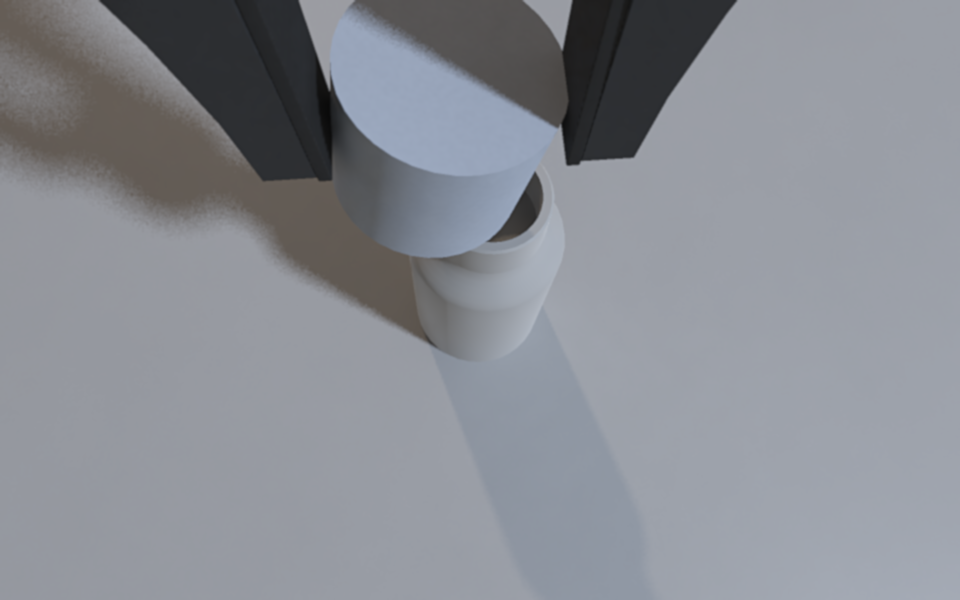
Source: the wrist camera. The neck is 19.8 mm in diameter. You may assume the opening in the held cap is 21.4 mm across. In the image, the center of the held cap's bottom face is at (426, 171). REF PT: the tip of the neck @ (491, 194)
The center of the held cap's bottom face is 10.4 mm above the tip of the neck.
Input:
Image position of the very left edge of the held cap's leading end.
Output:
(331, 159)

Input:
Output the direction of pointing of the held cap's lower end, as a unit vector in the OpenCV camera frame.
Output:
[-0.19, 0.31, 0.93]

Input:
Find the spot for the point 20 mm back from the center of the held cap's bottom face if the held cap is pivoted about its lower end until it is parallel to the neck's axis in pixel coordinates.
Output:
(421, 85)

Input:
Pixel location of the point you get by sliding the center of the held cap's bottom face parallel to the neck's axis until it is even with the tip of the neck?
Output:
(428, 203)

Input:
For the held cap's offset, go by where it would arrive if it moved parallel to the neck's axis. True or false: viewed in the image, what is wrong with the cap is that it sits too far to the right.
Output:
False

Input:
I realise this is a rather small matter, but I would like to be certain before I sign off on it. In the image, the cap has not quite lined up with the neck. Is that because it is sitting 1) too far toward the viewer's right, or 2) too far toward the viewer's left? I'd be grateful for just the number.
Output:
2

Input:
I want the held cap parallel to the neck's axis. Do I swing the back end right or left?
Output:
Left

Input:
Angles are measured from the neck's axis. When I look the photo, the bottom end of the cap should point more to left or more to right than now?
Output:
right

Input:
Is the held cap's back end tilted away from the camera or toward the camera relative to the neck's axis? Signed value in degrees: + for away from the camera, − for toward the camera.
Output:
1

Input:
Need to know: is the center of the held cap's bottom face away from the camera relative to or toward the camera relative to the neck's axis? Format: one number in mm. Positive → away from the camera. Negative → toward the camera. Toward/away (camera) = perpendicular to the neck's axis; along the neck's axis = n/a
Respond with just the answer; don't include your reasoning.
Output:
-2.1

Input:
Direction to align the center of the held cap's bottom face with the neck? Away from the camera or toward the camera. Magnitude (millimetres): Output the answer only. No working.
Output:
Away, 2.1 mm

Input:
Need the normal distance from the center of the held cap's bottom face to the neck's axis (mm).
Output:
10.0 mm
